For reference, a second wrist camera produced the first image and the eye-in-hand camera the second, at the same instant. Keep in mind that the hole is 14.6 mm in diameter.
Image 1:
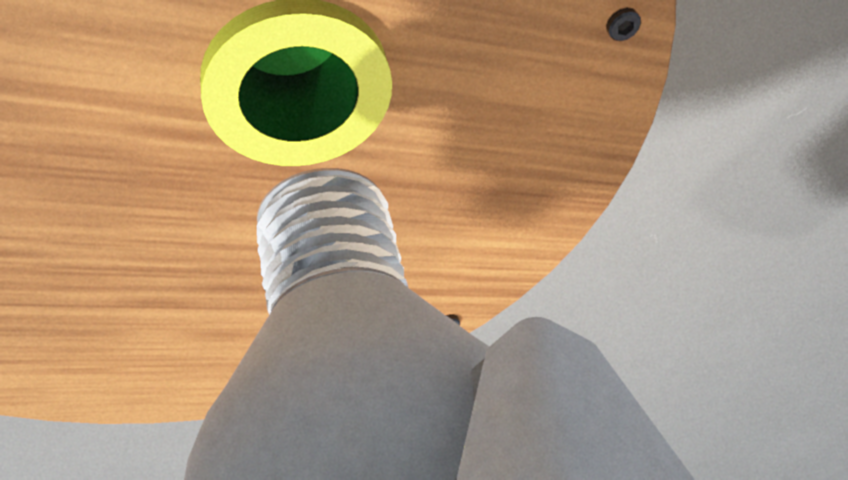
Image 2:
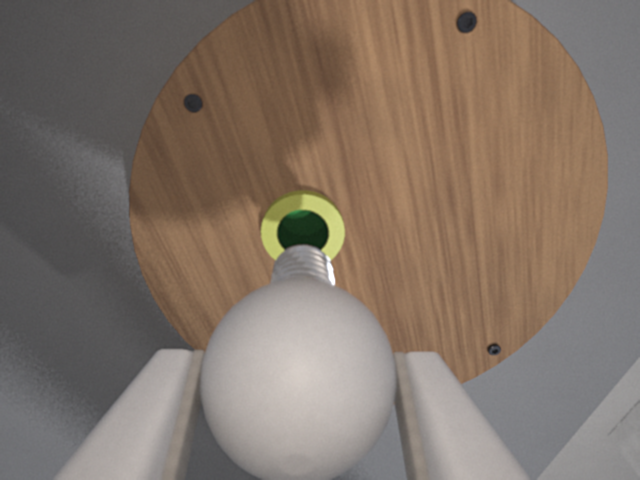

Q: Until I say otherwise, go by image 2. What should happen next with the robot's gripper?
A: It's lined up and straight, so slide it straight in.
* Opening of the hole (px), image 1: (299, 96)
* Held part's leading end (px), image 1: (321, 212)
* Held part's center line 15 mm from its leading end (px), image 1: (344, 327)
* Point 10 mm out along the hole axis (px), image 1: (310, 152)
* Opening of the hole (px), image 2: (303, 233)
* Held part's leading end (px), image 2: (302, 270)
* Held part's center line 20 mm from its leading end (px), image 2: (300, 326)
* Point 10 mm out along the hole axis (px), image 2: (302, 251)
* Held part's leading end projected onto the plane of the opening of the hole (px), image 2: (303, 233)
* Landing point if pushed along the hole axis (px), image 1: (299, 97)
